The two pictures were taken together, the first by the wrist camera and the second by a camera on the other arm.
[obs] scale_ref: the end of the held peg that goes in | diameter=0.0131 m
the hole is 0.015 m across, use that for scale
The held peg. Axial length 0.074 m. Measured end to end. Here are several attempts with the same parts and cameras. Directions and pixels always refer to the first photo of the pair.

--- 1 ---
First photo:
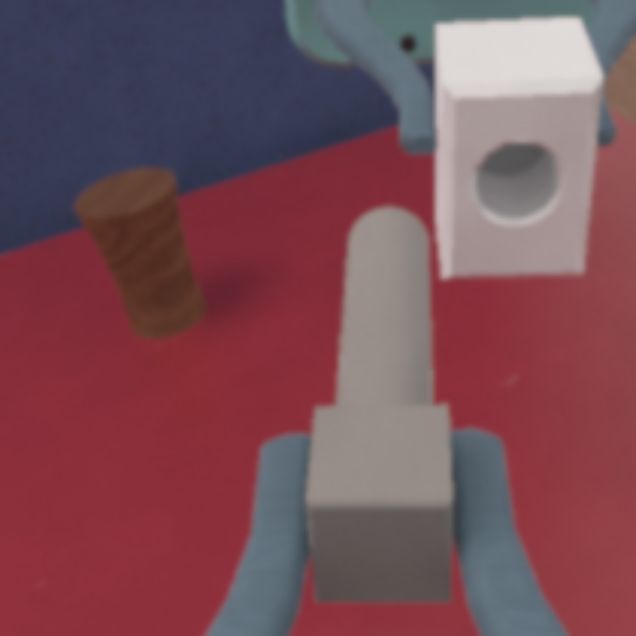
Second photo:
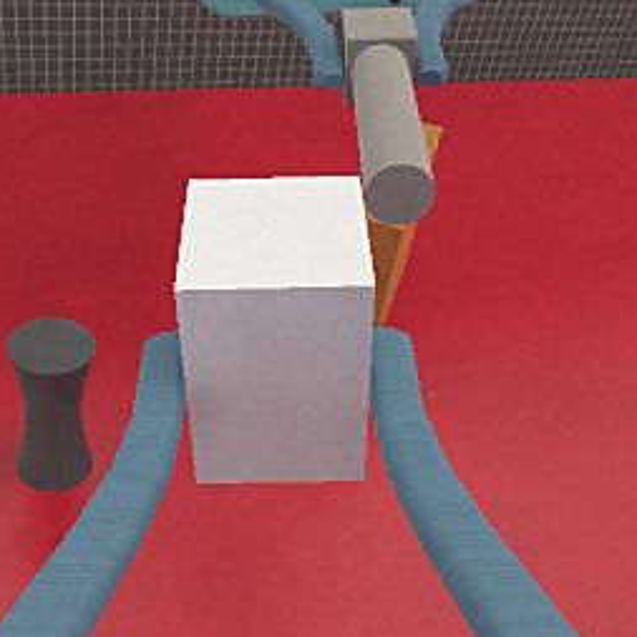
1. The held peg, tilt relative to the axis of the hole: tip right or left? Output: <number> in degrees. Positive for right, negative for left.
+1
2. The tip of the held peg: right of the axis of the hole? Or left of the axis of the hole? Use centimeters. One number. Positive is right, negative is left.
-2.3

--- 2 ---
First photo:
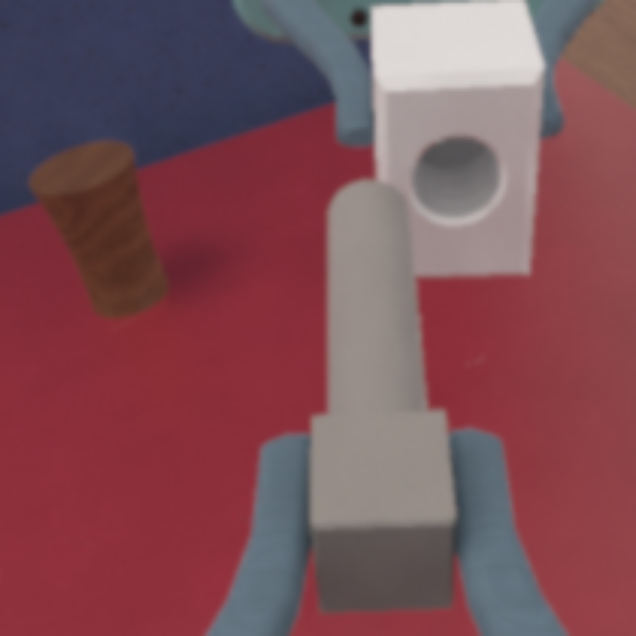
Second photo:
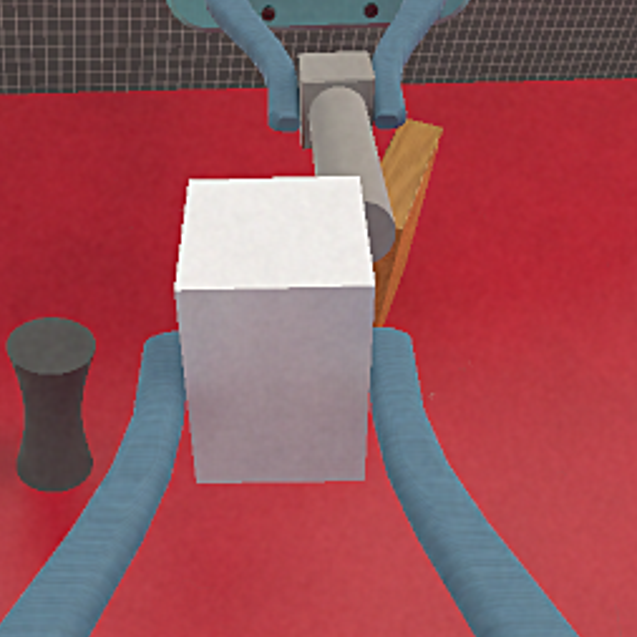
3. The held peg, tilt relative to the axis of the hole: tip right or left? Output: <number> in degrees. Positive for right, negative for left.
-1
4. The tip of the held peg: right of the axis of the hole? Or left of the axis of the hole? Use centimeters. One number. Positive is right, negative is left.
-1.5

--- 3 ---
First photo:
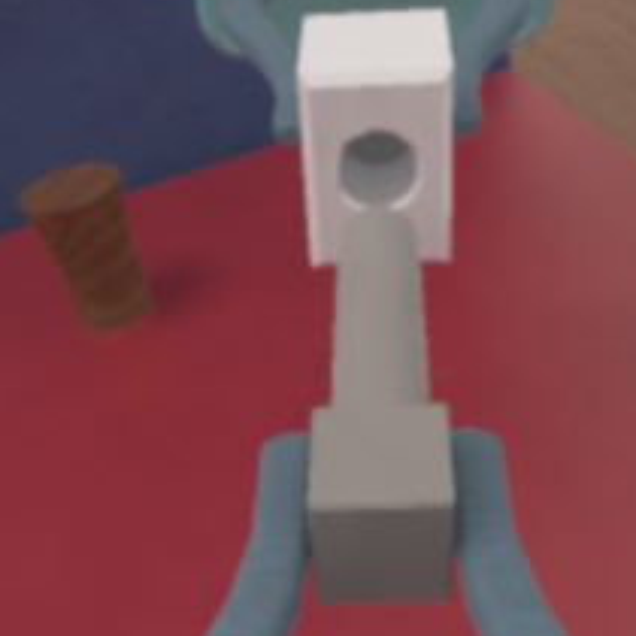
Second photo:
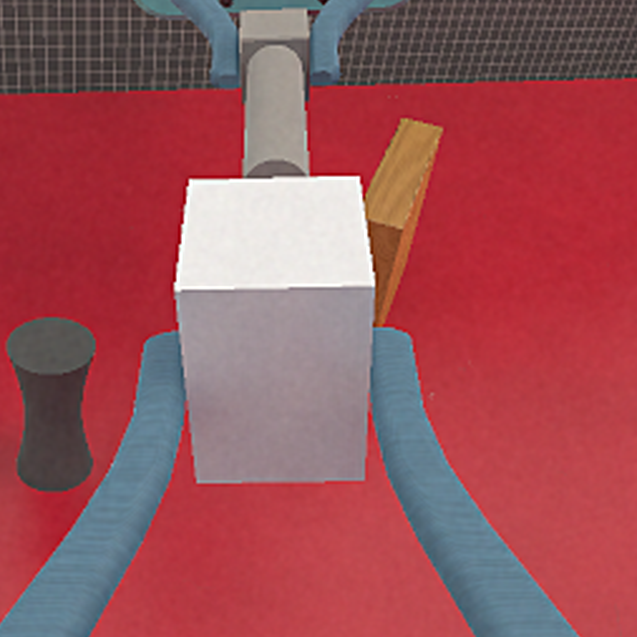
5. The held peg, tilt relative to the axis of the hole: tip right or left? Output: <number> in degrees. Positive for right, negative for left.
0
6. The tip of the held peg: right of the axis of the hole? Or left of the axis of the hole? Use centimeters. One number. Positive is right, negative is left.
0.0
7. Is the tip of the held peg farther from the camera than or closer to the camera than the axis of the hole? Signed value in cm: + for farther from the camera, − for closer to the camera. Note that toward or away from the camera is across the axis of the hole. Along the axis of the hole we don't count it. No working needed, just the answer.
0.0

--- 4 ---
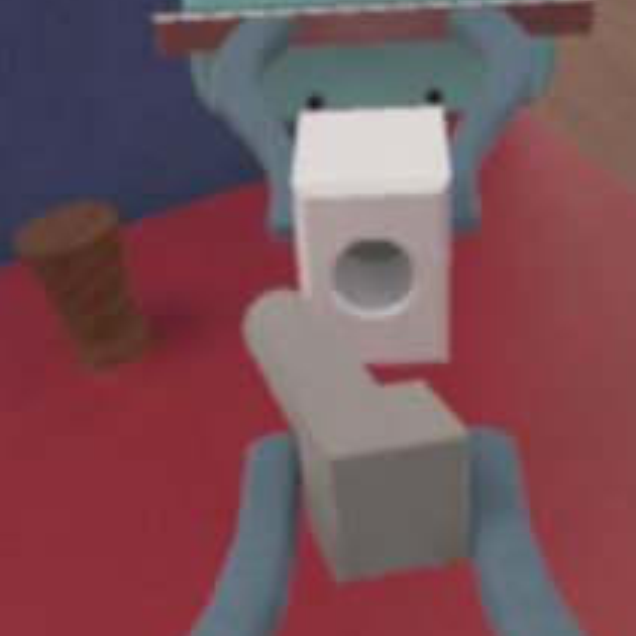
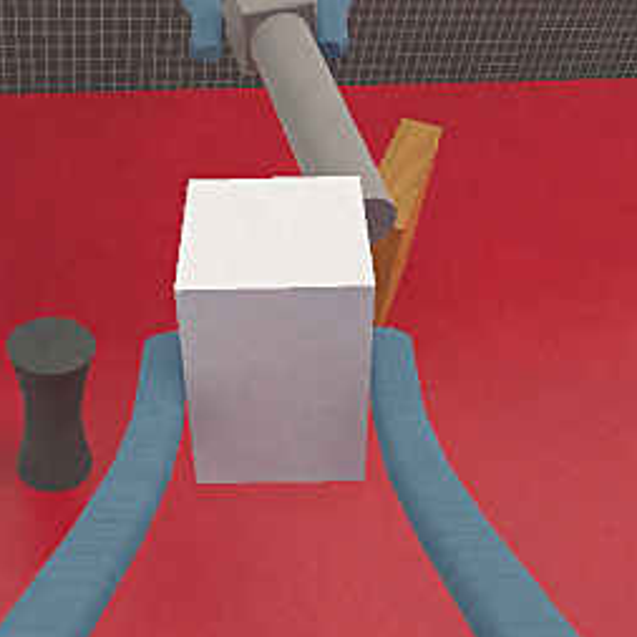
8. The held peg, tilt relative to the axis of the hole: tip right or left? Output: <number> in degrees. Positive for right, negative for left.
-14
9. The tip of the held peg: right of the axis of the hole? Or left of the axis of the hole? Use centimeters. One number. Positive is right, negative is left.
-1.6
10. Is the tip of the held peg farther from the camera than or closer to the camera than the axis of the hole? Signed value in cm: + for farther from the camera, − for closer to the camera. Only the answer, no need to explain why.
+0.2

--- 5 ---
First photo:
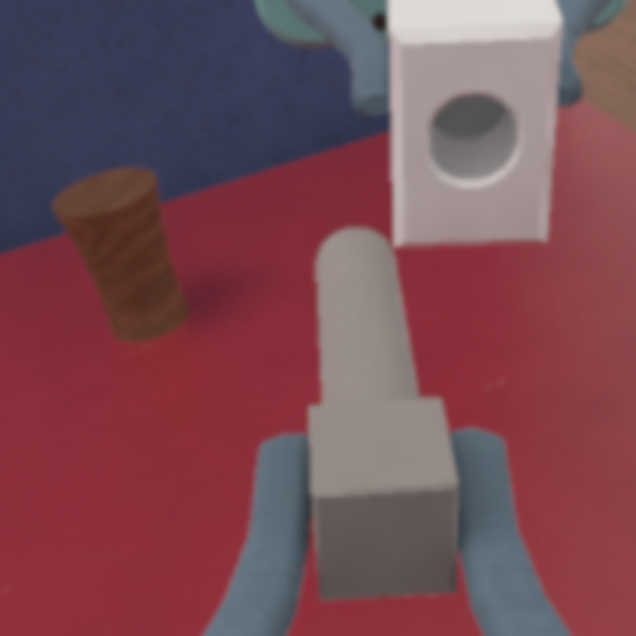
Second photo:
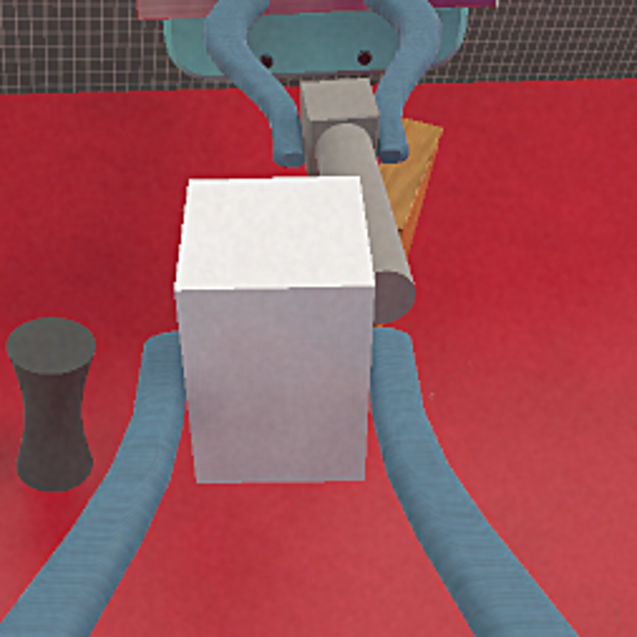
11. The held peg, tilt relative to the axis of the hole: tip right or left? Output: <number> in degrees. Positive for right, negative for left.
-4
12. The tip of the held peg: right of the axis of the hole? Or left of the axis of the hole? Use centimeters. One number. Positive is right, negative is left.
-2.0
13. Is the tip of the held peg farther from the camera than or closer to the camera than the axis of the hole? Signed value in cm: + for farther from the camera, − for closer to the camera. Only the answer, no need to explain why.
+1.5

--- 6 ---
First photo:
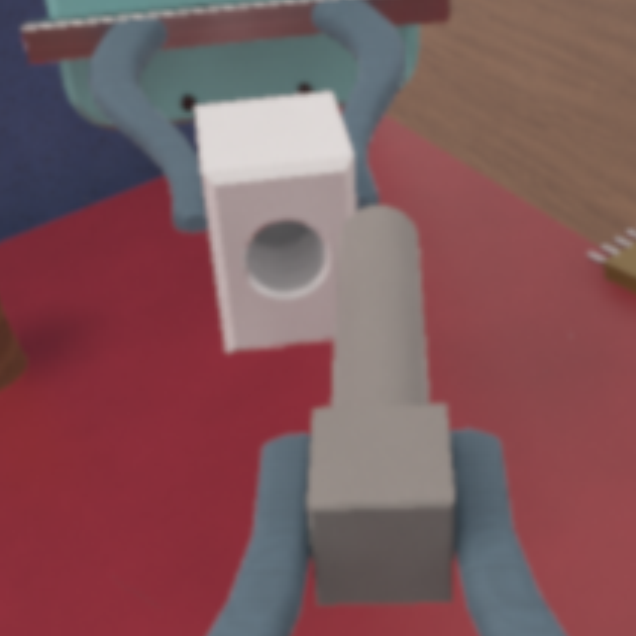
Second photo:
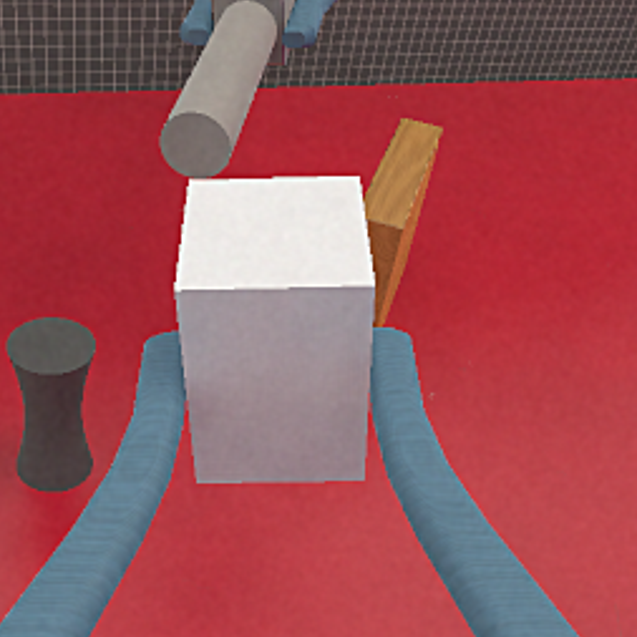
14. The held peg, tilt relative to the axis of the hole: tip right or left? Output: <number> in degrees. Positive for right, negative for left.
+9
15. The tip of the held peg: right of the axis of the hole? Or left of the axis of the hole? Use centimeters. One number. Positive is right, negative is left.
+1.6
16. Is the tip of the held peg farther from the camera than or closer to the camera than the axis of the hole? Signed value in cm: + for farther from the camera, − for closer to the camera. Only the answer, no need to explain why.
-1.0
